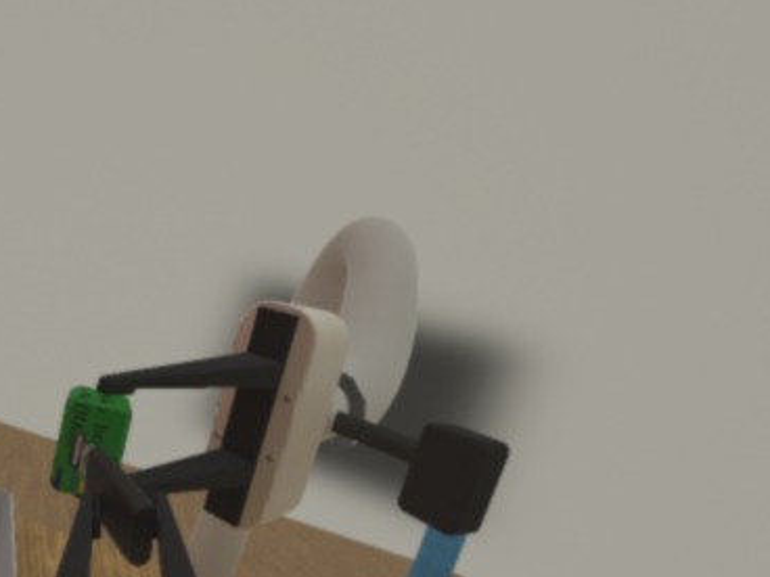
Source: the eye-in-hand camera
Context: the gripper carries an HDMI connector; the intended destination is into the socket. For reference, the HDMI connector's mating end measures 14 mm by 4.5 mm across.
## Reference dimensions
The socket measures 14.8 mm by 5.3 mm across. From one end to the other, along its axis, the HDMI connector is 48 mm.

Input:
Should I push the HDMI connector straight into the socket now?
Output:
No. Swing the HDMI connector's tail end 21.6° to the left and 2.2° toward the viewer, pivoting on its tip. Twist it 8.0° clockwise, as seen from its tail end. Move the HDMI connector 0.4 cm to the left and 0.1 cm toward the viewer. Then slide it straight in.

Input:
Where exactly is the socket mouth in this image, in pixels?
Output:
[77, 450]

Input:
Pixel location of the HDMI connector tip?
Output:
[86, 462]

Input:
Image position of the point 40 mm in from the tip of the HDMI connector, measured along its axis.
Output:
[131, 521]

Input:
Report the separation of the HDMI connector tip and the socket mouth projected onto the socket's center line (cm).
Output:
0.8 cm

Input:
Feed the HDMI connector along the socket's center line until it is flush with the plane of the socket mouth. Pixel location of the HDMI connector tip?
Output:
[87, 454]
